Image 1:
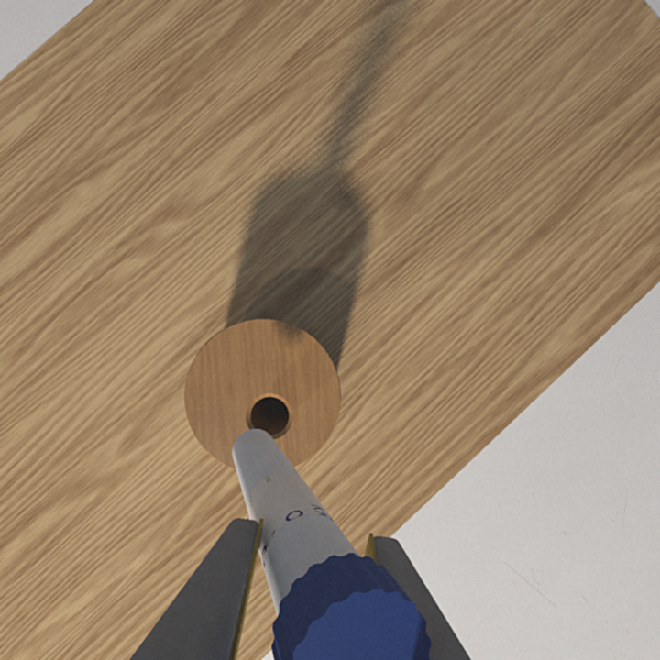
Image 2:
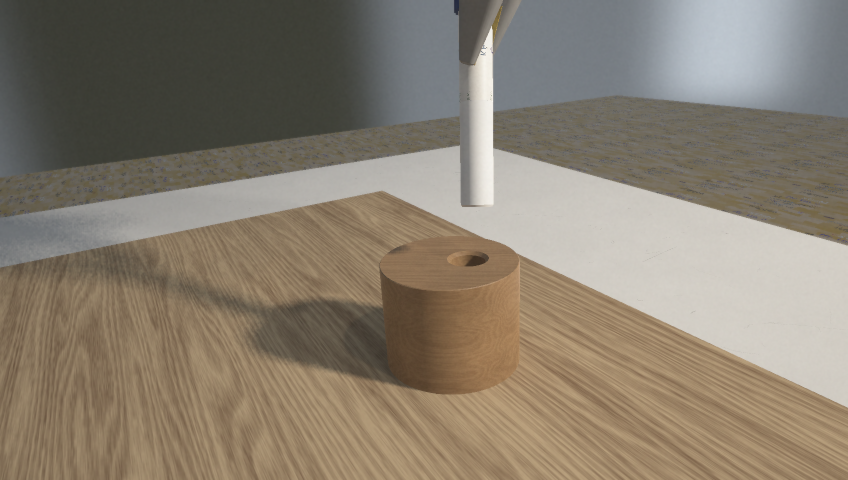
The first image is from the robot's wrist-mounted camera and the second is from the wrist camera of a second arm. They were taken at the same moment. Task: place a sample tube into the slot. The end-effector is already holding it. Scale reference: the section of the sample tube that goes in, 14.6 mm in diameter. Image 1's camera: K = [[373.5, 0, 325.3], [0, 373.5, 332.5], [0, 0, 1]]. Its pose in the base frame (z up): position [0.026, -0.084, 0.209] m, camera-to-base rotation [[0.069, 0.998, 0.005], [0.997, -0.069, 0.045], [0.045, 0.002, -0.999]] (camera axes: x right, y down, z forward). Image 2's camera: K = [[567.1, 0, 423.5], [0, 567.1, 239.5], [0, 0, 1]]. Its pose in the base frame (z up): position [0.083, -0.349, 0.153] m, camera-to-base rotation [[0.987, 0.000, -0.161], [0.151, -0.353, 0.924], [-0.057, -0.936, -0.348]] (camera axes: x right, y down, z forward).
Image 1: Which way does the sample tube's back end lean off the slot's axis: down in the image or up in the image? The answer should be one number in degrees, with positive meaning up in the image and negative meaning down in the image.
1
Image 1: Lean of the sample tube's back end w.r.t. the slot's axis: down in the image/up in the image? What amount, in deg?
up, 1°
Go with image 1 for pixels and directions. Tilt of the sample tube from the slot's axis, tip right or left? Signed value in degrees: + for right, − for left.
-16
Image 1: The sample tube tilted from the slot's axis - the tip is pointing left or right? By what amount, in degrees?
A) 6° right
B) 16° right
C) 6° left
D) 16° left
D
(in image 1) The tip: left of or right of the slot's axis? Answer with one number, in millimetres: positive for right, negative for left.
-2.7
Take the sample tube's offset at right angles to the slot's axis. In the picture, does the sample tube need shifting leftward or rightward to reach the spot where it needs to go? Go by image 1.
It needs shifting rightward.
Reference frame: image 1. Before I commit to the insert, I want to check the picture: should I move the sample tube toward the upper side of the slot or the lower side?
Move it toward the upper side in the picture.
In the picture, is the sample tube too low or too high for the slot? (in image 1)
It's too low in the picture.
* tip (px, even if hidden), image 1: (253, 449)
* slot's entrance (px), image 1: (269, 416)
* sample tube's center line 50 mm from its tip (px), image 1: (283, 510)
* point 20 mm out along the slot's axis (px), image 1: (263, 429)
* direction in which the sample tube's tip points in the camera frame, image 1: [-0.32, 0.02, 0.95]
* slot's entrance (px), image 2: (467, 258)
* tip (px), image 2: (477, 206)
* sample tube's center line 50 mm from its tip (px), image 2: (476, 93)
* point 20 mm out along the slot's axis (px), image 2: (466, 217)
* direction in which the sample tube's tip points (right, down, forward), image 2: [0.02, 1.00, 0.08]
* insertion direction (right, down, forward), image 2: [0.06, 0.94, 0.35]
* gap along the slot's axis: 26.3 mm
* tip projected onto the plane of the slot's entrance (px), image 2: (478, 261)
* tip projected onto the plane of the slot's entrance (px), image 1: (262, 429)
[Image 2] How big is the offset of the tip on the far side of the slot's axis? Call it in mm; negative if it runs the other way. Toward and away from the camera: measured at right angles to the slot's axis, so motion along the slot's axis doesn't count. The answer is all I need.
-3.5
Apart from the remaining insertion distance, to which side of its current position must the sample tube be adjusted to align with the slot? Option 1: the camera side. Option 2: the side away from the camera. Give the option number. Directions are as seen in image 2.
2
